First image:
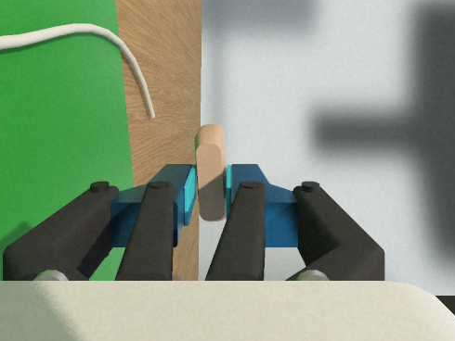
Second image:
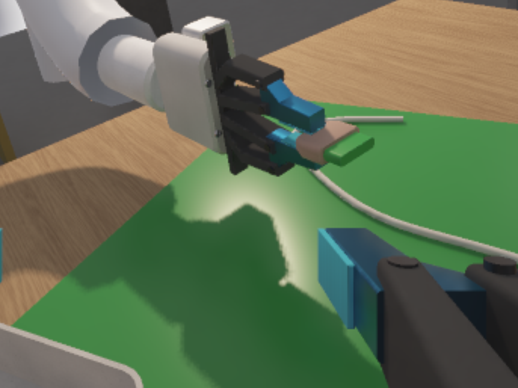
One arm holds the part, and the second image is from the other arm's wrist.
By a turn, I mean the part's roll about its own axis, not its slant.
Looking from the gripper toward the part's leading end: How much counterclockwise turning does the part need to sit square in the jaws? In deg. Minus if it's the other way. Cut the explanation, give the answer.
-4

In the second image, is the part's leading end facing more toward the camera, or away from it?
Toward
